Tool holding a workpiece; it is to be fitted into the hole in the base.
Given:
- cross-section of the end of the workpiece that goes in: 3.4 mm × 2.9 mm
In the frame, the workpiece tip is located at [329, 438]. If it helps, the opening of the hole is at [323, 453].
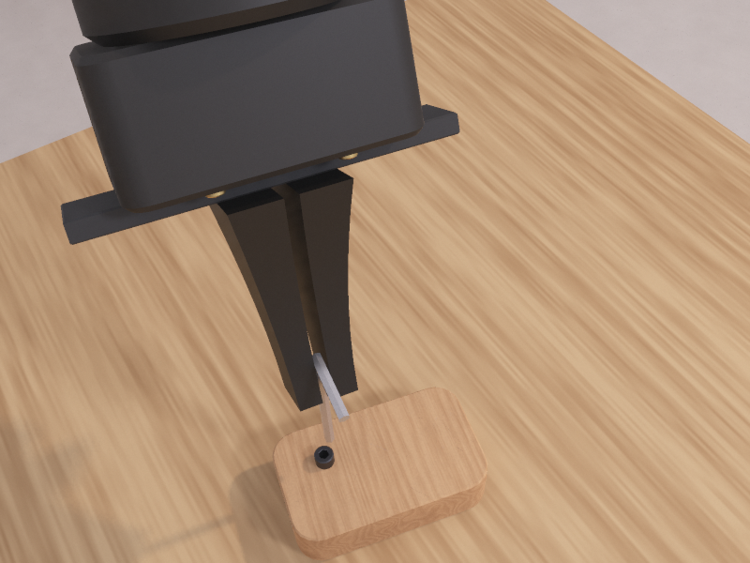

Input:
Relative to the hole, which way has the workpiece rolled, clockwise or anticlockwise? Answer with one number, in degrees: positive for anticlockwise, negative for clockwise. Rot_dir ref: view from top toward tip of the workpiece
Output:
4.7

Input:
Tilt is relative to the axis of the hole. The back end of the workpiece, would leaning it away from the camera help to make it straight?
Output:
Yes

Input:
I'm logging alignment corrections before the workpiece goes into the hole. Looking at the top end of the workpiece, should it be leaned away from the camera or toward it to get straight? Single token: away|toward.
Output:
away

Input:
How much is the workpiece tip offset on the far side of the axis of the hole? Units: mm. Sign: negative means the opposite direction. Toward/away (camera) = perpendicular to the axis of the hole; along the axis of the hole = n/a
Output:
-2

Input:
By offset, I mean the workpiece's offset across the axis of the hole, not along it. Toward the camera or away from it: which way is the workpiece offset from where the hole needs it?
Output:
Toward

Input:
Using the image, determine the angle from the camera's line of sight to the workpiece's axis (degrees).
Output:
23.2°

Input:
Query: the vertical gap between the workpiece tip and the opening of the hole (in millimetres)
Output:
14 mm

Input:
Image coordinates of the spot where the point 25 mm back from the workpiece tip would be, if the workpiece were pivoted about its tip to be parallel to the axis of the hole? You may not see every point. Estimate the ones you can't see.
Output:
[323, 400]

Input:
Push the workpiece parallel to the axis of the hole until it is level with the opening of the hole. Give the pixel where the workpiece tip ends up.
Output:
[332, 457]
